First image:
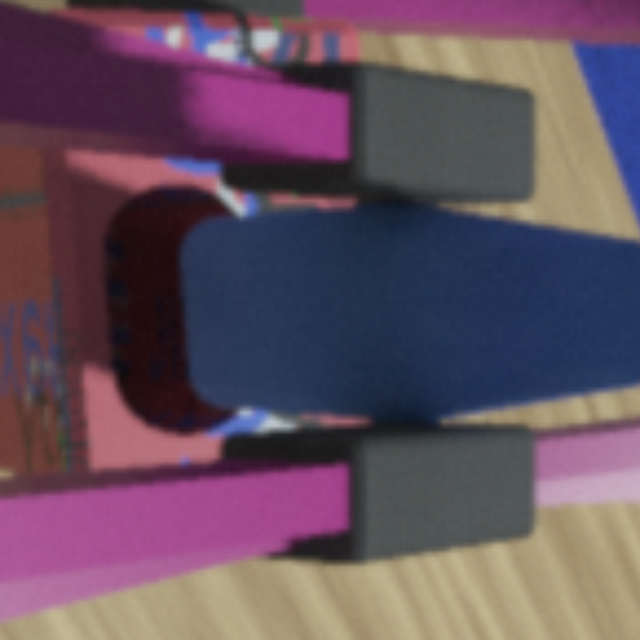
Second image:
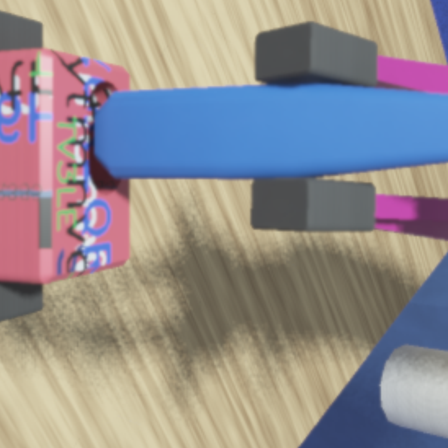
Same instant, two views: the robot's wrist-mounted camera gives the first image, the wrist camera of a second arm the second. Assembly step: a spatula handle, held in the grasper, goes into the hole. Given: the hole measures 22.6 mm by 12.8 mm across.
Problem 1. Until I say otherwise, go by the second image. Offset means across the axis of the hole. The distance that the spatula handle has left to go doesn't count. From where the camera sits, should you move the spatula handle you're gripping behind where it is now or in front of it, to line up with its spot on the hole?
Behind

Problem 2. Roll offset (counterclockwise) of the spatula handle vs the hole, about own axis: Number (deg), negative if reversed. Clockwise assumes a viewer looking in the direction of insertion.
0

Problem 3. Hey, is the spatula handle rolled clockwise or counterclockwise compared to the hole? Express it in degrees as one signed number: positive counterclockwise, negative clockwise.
0
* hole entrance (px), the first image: [183, 309]
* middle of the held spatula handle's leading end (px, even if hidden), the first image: [210, 312]
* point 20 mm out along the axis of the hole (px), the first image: [270, 309]
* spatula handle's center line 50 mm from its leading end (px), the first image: [468, 312]
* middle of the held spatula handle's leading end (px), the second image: [100, 135]
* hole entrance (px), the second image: [106, 137]
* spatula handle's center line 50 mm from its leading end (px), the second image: [355, 130]
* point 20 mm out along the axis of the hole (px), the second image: [198, 136]
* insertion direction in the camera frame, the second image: [-0.92, 0.00, 0.39]
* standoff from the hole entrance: 0.2 mm
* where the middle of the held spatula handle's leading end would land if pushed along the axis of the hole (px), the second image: [100, 135]
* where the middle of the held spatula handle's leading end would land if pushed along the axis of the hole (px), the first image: [209, 312]
